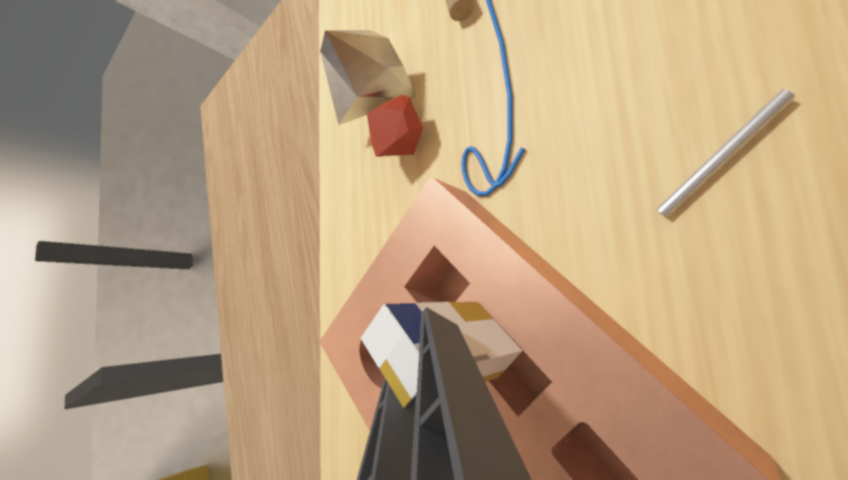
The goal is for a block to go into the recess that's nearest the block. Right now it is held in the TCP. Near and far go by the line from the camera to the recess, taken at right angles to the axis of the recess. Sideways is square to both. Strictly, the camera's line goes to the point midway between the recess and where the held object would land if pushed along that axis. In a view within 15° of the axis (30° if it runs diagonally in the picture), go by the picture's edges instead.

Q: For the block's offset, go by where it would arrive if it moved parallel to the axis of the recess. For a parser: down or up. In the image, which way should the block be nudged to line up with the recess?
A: down
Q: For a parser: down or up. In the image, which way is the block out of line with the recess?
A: up
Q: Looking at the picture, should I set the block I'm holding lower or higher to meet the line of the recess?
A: lower
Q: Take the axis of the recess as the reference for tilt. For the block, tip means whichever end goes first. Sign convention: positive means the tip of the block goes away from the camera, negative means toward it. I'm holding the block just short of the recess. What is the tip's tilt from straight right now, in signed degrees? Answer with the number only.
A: -3
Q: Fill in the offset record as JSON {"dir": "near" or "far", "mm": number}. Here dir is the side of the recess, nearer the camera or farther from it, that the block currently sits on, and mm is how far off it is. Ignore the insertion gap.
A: {"dir": "far", "mm": 4.2}
